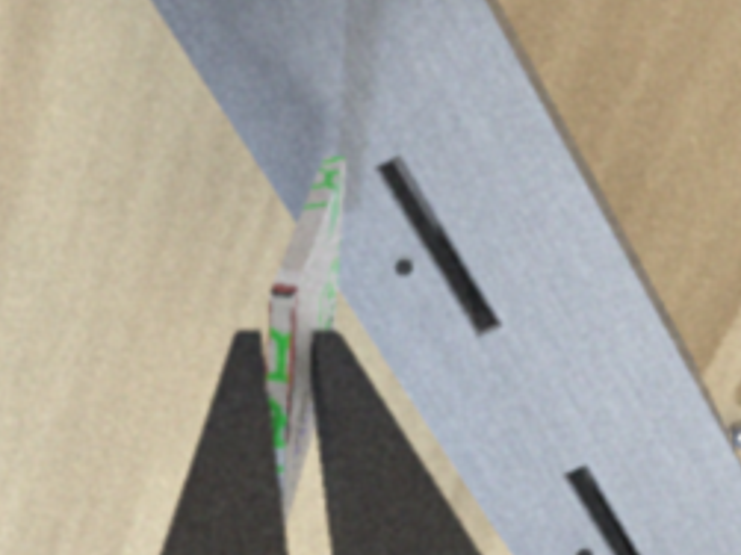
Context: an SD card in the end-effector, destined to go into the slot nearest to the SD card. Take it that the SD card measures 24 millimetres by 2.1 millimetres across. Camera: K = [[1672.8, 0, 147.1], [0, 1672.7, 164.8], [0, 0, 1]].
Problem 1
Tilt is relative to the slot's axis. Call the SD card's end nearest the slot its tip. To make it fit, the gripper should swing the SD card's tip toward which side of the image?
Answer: Left
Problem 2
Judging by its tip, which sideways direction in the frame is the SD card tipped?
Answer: Right
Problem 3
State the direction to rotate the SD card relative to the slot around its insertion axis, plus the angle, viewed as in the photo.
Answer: counterclockwise, 31.2°
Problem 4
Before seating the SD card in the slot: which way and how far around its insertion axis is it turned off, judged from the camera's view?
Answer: clockwise 31.2°
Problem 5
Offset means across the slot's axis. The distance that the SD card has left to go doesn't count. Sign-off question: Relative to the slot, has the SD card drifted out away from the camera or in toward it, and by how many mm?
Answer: In toward the camera, 6.0 mm
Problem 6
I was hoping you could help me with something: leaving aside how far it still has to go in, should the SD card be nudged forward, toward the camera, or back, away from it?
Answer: back
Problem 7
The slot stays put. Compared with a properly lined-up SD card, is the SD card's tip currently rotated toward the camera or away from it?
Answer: The tip is rotated 9.6° away from the camera.
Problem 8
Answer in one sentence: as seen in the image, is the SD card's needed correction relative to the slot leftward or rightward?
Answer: Its needed correction is rightward.
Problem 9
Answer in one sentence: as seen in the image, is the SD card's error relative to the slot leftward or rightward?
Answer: Its error is leftward.
